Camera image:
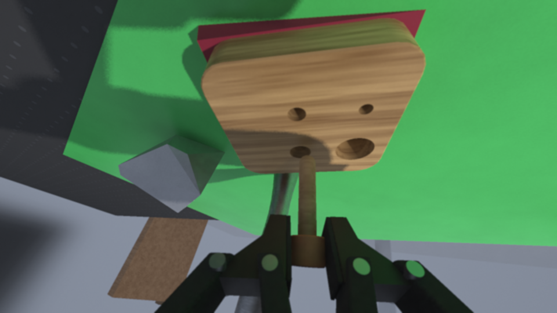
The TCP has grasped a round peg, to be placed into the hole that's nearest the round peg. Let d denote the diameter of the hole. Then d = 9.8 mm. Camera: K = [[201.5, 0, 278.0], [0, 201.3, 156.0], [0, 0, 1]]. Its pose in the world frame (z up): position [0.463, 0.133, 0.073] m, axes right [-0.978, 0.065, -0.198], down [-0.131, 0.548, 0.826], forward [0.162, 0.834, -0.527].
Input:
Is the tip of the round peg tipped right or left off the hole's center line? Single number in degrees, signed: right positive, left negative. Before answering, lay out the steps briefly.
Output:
Tip at (307, 156)
30 mm back along its center line: (307, 225)
If it were straight, that would be at (310, 223)
The difference has a component of 3.3 px left
At about 2.66 px/mm, that's 3.3 / 2.66 = 1.2 mm
Its tail end leans asin(1.2 / 30) = 2° that way, so its tip points right
Final answer: +2
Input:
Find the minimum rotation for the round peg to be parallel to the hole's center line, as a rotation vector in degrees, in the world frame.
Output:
[8, -2, 1]
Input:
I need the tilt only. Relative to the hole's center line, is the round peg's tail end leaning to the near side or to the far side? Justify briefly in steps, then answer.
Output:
Tip at (307, 156)
30 mm back along its center line: (307, 225)
If it were straight, that would be at (310, 223)
The difference has a component of 3.0 px to the far side
At about 0.74 px/mm, that's 3.0 / 0.74 = 4.1 mm
Its tail end leans asin(4.1 / 30) = 8° that way, so its tip points to the near side
Final answer: Far side
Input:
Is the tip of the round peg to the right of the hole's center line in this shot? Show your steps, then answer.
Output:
Tip at (307, 156), hole at (300, 152)
Gap along the axis ≈ 2.2 mm
Pushed straight in, it lands at (307, 152)
Its miss has a component of 6.9 px right
Scale that way ≈ 2.19 px/mm
Offset = 6.9 / 2.19 = 3.2 mm
Final answer: Yes
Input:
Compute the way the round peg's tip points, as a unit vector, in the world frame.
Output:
[0.12, -0.12, -0.98]
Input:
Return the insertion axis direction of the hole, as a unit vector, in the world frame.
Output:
[0.16, 0.01, -0.99]
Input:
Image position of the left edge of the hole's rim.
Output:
(289, 152)
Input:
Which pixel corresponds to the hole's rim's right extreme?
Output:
(310, 151)
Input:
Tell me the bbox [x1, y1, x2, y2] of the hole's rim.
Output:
[289, 146, 310, 158]
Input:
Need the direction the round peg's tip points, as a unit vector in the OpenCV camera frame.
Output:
[0.07, -0.90, 0.44]
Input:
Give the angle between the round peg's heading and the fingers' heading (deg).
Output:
28 degrees
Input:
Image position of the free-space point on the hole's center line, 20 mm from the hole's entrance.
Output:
(301, 192)
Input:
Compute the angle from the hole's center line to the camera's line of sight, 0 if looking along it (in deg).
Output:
55 degrees
